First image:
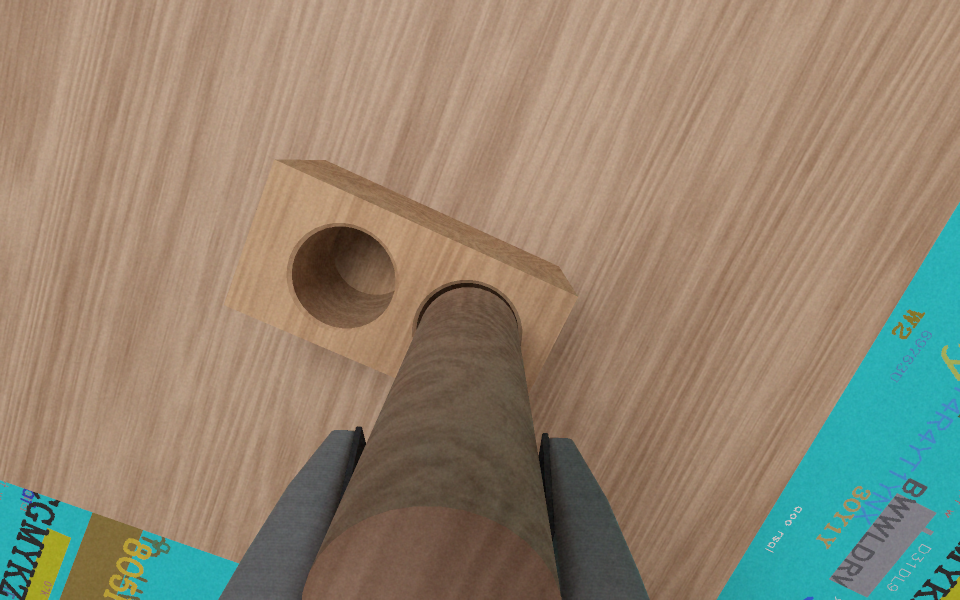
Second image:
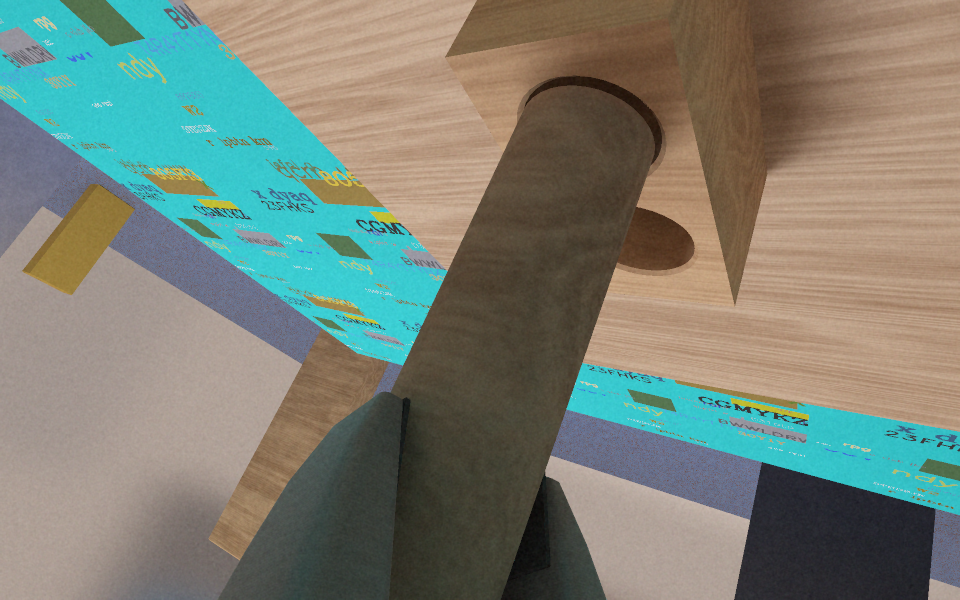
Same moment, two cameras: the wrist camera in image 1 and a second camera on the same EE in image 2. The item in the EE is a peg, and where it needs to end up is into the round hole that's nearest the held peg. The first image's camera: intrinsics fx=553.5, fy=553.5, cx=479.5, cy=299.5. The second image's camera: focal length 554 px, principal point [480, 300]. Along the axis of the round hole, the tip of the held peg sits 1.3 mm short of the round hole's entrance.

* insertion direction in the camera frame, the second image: [0.37, -0.86, 0.35]
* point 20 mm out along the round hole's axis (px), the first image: [463, 356]
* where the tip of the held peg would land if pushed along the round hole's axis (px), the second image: [587, 135]
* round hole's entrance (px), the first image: [467, 333]
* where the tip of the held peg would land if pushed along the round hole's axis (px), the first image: [468, 334]
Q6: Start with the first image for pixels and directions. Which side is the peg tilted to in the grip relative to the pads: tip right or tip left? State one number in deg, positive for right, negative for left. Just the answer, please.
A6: 0
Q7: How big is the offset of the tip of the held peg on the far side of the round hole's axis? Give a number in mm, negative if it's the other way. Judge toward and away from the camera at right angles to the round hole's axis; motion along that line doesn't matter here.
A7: 0
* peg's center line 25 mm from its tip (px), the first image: [464, 366]
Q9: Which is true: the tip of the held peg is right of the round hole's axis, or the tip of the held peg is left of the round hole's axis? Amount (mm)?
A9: 1 mm right
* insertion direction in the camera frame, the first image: [0.02, -0.24, 0.97]
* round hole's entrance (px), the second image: [588, 137]
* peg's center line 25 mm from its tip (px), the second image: [546, 235]
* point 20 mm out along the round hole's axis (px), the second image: [558, 211]
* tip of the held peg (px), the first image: [468, 335]
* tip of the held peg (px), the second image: [585, 139]
